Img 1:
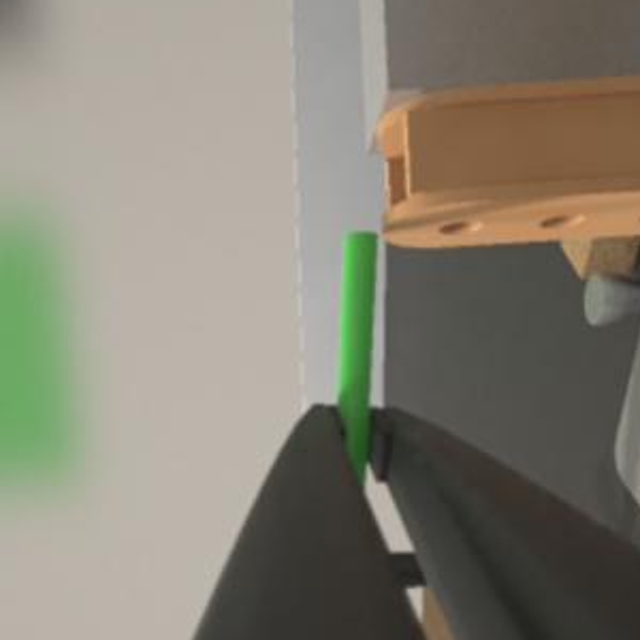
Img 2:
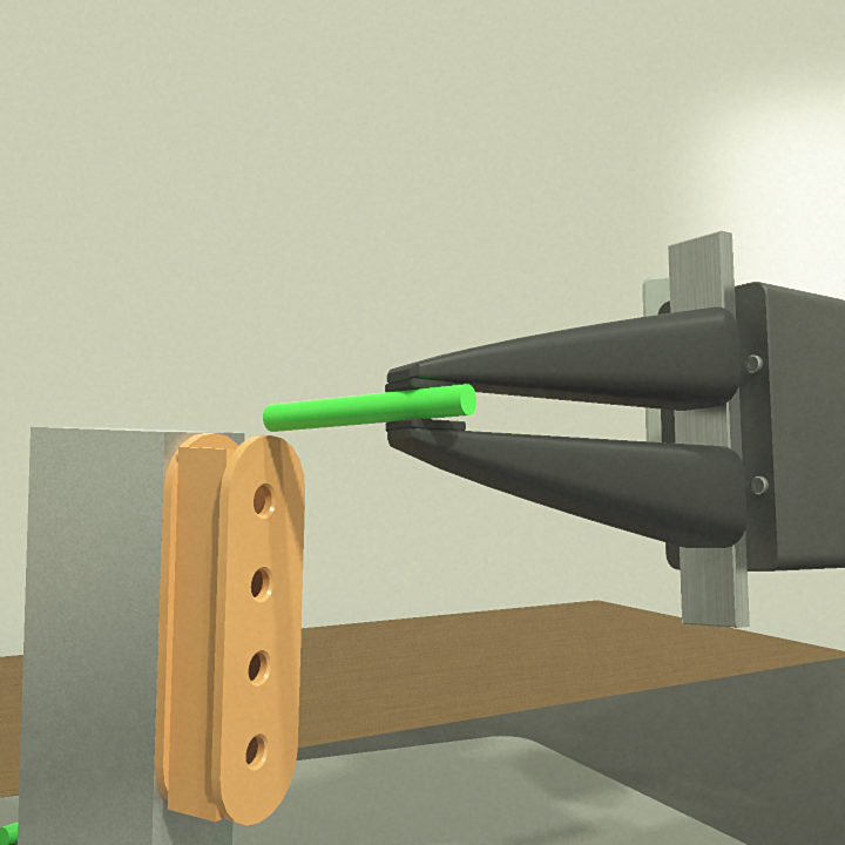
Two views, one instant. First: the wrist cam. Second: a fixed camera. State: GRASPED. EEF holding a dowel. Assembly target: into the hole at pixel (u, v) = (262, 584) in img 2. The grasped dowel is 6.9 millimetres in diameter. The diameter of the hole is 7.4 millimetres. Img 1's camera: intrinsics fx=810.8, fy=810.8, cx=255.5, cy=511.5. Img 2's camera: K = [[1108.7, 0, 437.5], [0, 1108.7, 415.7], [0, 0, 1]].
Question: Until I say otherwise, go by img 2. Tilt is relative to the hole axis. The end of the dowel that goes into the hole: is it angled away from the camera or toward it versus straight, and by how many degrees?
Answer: Away from the camera, 4°
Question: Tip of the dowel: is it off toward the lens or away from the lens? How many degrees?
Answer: Away from the lens, 4°
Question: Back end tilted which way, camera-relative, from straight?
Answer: Toward the camera.
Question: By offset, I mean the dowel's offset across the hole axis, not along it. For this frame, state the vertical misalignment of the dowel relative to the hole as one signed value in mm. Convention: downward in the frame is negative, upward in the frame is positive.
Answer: +41.3 mm
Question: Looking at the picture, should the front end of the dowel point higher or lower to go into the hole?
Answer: higher
